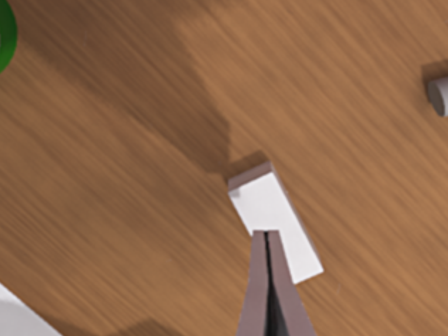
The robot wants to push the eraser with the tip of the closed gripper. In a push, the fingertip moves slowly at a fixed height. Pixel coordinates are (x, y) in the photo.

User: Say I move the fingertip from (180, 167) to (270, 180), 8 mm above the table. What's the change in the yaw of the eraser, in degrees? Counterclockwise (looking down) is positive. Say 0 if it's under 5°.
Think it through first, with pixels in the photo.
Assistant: In the photo, it goes mostly right.
The center of mass is at (275, 224).
The push's line passes above the center of mass.
Pushing right, above the center of mass, turns it clockwise.
Answer: -32
